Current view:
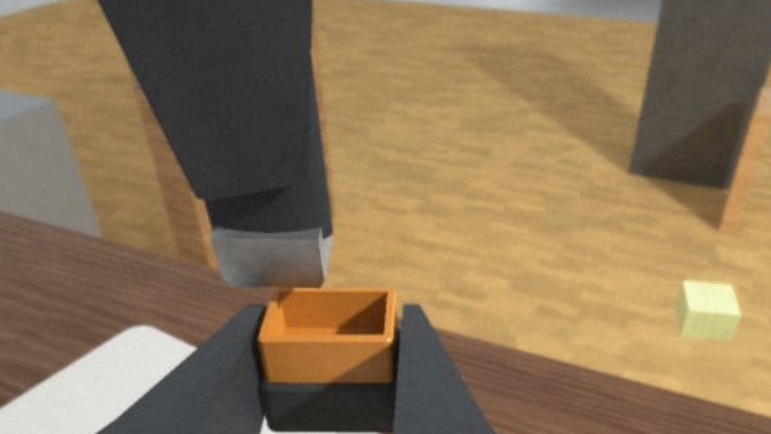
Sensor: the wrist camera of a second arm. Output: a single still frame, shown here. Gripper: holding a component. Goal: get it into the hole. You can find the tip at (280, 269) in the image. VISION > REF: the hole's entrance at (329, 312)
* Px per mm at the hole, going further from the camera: 2.9
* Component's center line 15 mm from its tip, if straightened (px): (270, 200)
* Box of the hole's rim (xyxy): [266, 291, 387, 335]
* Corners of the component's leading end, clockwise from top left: (244, 251), (327, 252), (320, 288), (232, 286)
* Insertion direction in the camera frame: [0.01, 0.78, 0.63]
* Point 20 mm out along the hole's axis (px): (319, 221)

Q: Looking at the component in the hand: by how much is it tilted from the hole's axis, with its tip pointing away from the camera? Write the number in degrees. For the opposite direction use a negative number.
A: 9

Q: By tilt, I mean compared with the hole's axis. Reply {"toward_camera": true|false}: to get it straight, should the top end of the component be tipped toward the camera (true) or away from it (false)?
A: {"toward_camera": false}

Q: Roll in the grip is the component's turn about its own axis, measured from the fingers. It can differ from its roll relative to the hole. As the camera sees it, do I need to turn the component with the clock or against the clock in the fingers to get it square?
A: against

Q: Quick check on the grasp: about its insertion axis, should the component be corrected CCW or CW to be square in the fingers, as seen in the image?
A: CCW
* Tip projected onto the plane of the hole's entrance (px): (284, 294)
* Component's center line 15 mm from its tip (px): (268, 207)

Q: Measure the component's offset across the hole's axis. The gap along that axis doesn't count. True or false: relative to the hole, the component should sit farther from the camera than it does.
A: False

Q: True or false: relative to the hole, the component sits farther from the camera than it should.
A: True

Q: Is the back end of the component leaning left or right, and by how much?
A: Left, 2°

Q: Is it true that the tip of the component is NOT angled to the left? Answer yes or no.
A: yes
